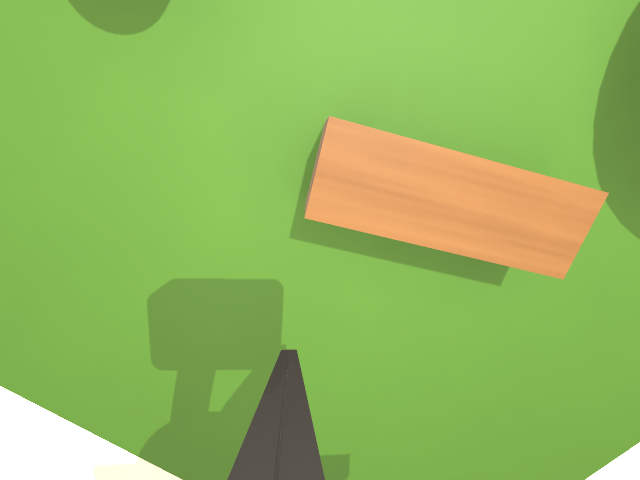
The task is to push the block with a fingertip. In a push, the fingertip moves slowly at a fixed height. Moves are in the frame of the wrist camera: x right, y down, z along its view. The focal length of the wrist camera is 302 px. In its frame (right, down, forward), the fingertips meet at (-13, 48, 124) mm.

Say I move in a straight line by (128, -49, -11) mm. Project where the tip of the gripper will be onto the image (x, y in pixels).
(628, 237)

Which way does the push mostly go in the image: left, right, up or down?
right

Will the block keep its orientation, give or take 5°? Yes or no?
No
